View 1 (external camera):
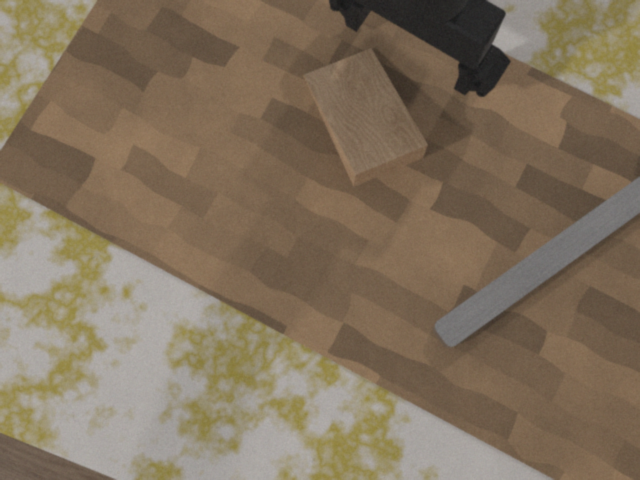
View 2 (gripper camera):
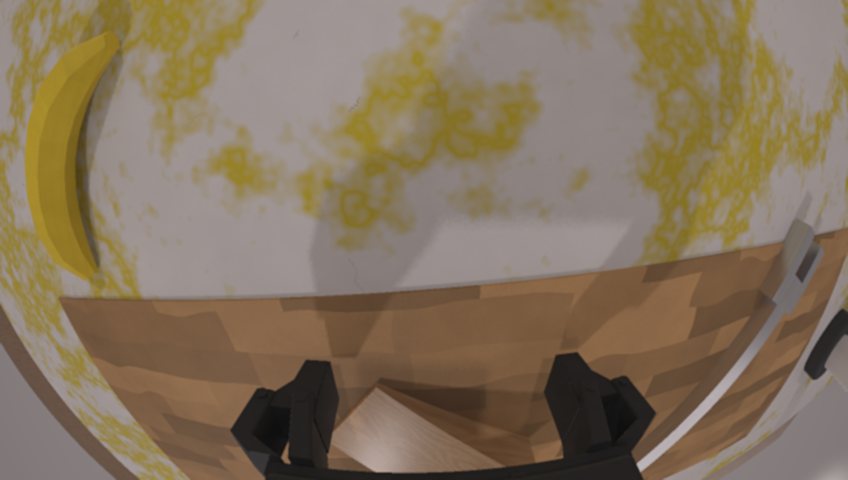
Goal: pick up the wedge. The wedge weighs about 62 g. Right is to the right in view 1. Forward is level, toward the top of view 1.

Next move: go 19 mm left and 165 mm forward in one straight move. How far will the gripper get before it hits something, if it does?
About 142 mm
